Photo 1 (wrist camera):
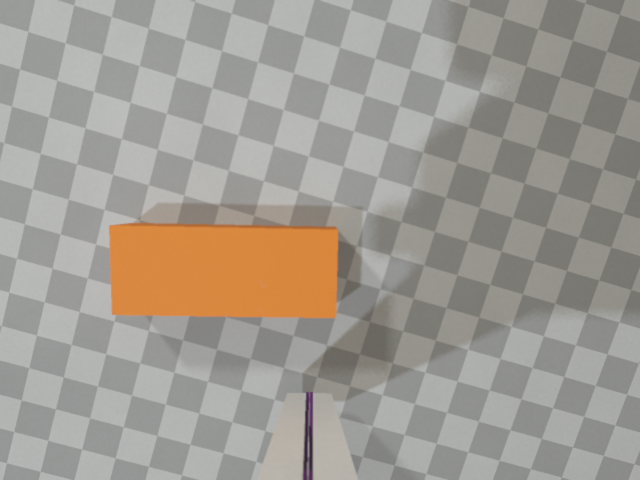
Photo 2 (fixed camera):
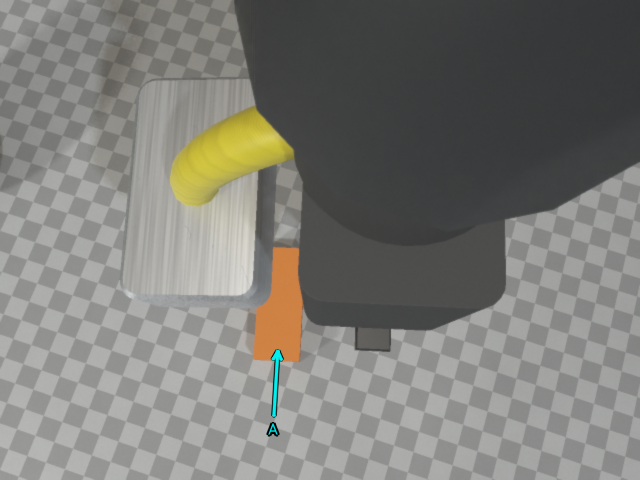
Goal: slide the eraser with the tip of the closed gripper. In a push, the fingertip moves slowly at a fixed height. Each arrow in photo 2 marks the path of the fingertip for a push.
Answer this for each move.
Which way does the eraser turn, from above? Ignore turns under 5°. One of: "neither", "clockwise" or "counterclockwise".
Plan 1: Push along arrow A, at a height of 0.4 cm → neither
